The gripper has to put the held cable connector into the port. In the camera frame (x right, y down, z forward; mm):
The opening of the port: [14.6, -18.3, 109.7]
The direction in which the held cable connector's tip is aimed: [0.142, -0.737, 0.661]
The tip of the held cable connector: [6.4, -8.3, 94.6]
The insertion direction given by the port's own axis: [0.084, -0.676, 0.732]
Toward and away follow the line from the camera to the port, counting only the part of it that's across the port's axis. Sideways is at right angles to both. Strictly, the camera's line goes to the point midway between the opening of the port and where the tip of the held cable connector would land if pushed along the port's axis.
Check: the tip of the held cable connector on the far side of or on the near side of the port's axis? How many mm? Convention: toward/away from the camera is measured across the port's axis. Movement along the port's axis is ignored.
Near side, 3.4 mm

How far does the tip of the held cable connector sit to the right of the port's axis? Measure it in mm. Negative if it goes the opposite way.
-6.4

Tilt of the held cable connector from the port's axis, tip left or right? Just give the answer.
Right

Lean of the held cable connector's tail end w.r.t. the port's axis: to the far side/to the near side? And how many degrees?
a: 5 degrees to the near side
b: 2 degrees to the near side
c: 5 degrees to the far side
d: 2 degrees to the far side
c
